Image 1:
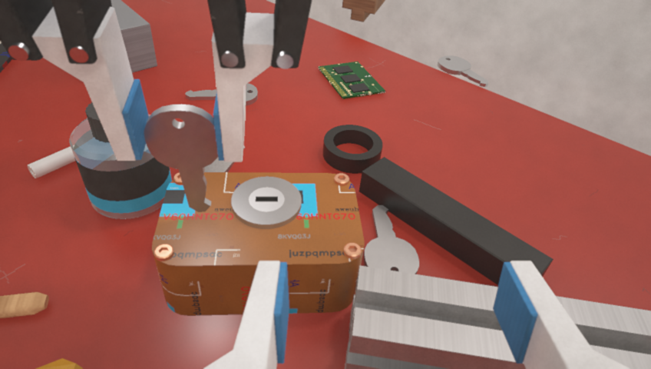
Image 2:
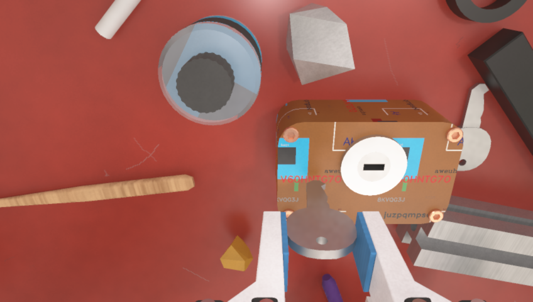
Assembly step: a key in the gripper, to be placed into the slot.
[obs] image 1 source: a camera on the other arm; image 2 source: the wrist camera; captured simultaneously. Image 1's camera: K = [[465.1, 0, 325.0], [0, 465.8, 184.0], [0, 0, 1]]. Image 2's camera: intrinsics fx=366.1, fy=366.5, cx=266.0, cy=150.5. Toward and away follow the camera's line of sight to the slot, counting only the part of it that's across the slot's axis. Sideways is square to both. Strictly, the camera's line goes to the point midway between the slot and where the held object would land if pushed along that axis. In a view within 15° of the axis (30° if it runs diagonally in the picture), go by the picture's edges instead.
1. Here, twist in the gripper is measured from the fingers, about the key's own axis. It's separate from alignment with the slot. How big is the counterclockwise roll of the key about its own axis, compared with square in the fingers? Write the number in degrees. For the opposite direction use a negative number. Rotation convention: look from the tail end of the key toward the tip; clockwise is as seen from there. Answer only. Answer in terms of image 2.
0

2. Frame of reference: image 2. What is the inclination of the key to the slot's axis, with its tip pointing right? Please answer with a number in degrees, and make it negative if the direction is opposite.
4

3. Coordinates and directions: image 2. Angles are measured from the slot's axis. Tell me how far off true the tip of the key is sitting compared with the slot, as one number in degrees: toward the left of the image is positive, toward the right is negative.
-4°

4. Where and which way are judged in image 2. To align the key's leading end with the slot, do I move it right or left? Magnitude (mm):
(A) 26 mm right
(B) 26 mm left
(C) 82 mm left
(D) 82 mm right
A

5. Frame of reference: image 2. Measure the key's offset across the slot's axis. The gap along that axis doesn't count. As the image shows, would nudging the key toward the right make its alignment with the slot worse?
No
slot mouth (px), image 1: (266,199)
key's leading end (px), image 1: (202,209)
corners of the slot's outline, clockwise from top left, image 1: (255,196), (277,196), (277,201), (255,201)
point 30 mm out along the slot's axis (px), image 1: (265,141)
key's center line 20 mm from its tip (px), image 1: (192,171)
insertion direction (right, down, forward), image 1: [-0.07, 0.75, 0.66]
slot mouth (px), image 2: (373,167)
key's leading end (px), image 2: (315,182)
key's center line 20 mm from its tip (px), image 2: (318,207)
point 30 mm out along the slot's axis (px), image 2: (395,204)
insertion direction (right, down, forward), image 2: [0.00, -0.42, 0.91]
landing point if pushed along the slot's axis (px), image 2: (315,181)
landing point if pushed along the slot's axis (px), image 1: (202,211)
